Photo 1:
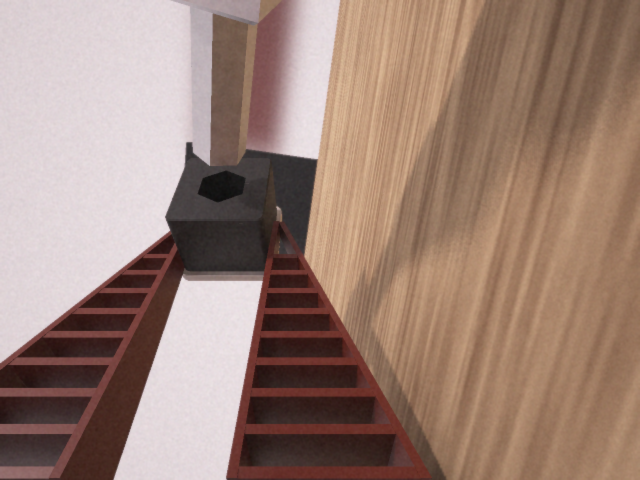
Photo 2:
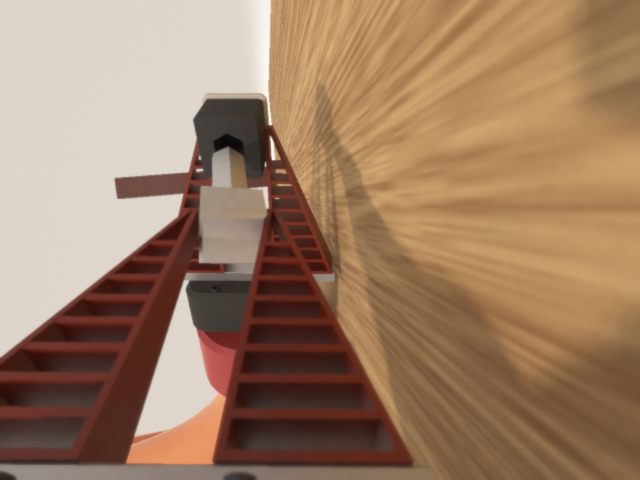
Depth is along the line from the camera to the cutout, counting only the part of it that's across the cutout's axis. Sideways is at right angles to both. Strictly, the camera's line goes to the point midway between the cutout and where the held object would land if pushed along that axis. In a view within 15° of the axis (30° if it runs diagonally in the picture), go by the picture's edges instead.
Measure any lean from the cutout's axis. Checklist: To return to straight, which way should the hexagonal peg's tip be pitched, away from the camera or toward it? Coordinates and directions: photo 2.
The tip should be pitched 6° toward the camera.

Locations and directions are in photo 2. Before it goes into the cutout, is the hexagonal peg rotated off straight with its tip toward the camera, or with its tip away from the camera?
It's rotated with its tip away from the camera.

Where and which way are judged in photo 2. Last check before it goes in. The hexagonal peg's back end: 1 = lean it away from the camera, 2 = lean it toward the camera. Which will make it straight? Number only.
1

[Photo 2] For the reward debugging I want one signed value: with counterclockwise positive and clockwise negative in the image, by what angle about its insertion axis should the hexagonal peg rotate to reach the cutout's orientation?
11°

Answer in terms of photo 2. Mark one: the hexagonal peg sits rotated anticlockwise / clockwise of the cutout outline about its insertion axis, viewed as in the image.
clockwise

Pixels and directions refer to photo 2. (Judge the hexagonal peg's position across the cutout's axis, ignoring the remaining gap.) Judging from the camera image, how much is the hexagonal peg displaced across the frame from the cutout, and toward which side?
1.4 mm toward the right

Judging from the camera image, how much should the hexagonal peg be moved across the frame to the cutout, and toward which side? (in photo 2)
1.4 mm toward the left

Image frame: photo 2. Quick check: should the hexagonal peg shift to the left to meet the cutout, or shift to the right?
It should shift to the left.

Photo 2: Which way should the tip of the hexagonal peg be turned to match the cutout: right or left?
Right

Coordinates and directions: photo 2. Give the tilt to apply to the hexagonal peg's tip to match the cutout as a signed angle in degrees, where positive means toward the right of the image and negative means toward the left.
+10°

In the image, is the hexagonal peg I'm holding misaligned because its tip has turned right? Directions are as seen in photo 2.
No
